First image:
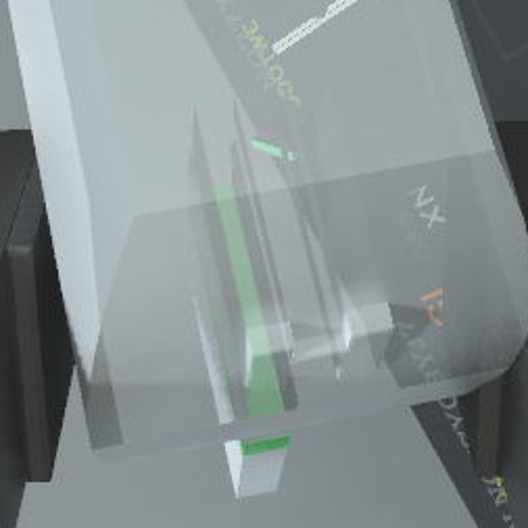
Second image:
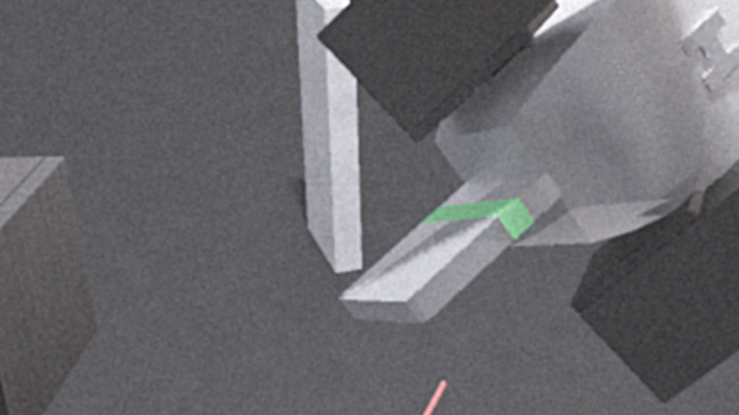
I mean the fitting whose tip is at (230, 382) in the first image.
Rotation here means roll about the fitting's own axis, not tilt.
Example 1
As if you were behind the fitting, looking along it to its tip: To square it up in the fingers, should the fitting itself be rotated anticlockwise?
no
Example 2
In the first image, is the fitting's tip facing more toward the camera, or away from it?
away
